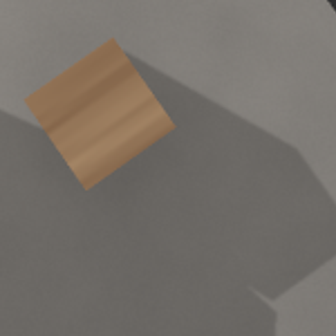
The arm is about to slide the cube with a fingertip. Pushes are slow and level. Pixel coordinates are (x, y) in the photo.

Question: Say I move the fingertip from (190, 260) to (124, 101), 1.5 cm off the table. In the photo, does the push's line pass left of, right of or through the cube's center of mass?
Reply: Right of it

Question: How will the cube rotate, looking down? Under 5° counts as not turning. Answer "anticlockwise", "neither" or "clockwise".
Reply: anticlockwise
